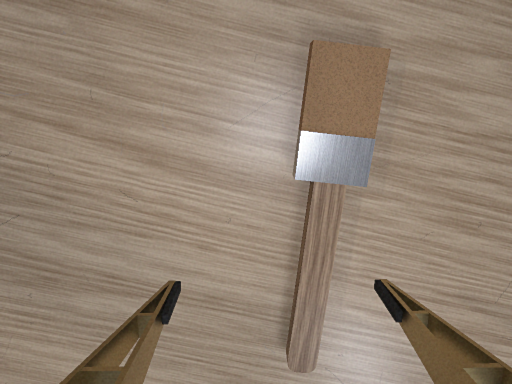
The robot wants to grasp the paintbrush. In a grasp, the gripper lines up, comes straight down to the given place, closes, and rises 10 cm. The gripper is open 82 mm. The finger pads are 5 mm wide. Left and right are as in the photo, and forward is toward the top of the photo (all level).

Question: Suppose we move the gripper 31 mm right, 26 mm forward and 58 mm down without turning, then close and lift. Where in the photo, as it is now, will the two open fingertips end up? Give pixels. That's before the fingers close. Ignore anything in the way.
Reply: [252, 193] and [398, 193]

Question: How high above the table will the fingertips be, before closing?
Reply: 6 mm

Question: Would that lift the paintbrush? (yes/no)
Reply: yes

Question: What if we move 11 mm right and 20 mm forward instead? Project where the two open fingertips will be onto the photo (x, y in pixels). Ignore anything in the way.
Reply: [205, 241] and [403, 239]

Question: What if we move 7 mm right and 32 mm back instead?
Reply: [200, 350] and [384, 348]
